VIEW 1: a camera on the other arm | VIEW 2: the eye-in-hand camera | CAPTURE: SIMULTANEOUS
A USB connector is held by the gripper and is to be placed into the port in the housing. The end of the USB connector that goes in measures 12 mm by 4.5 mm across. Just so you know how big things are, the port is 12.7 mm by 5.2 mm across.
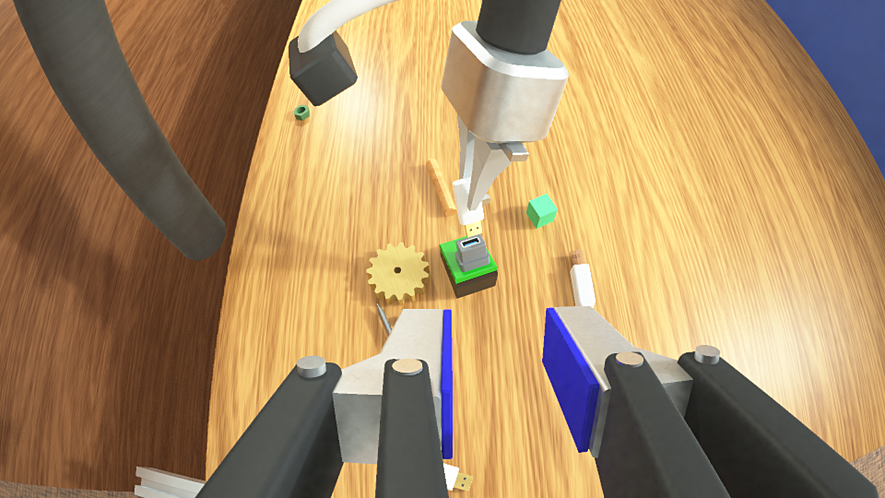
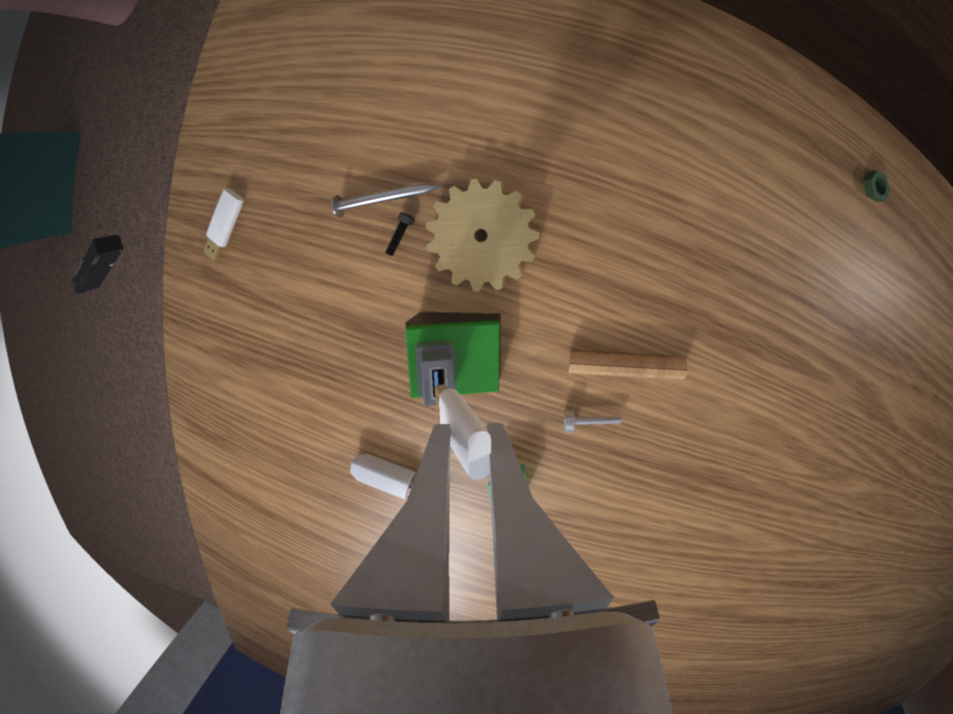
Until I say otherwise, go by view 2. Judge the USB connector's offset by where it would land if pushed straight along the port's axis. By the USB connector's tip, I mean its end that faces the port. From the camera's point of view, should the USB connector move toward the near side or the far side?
Toward the near side.

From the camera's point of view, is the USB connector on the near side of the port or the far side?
The far side.

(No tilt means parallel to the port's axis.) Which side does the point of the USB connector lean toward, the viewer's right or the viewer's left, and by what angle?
The viewer's left, 10°

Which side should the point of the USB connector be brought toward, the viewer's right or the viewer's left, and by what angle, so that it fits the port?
The viewer's right, 10°

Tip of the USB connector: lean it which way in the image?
Right
